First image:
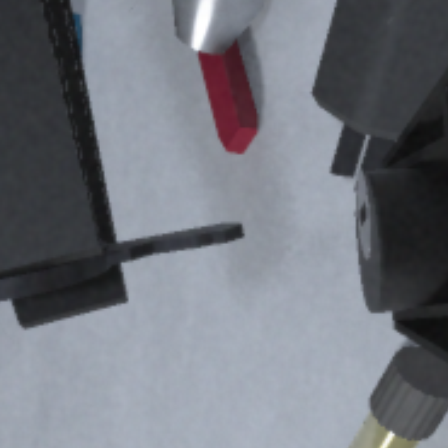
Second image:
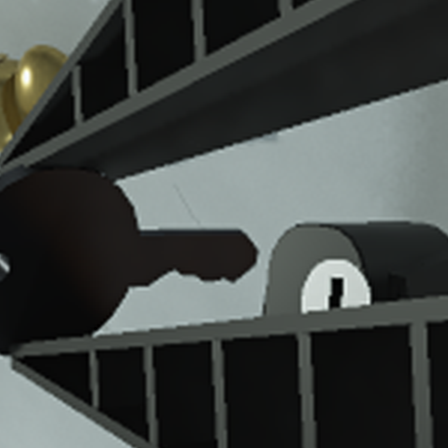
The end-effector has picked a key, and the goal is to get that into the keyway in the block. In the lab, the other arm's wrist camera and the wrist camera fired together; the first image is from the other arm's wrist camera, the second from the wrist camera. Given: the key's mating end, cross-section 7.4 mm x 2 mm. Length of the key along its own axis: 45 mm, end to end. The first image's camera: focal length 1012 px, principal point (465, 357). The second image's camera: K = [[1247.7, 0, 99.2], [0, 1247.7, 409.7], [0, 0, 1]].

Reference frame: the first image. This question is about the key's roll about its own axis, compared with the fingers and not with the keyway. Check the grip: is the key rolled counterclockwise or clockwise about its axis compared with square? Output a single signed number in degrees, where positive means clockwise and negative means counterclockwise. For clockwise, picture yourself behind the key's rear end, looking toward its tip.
30

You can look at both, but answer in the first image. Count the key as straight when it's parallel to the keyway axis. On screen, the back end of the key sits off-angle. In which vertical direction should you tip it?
Up

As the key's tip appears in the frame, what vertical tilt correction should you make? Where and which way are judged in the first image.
Tip tilted down

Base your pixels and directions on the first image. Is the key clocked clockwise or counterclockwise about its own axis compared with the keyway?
clockwise

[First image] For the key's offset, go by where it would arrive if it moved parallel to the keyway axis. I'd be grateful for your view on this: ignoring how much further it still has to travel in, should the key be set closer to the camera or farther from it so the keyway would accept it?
closer

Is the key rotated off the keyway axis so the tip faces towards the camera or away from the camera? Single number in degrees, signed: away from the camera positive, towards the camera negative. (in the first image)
2
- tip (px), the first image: (242, 229)
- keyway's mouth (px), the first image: (363, 214)
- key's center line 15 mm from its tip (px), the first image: (142, 248)
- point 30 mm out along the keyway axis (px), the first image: (154, 227)
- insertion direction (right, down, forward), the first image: [0.97, -0.09, 0.22]
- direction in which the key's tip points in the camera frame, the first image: [0.95, -0.22, 0.23]
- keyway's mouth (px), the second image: (335, 304)
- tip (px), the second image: (253, 255)
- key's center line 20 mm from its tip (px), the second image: (129, 259)
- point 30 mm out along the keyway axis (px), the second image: (182, 315)
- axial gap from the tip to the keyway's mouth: 17.7 mm
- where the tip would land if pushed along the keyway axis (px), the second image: (340, 252)
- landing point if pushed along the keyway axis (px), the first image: (357, 222)

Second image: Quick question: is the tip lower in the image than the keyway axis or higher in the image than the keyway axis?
higher

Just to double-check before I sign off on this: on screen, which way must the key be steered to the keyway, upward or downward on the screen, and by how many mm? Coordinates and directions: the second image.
Downward, 7.5 mm

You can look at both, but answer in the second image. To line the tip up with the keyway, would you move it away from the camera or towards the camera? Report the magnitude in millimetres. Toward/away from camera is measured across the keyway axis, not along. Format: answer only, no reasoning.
1.2 mm away
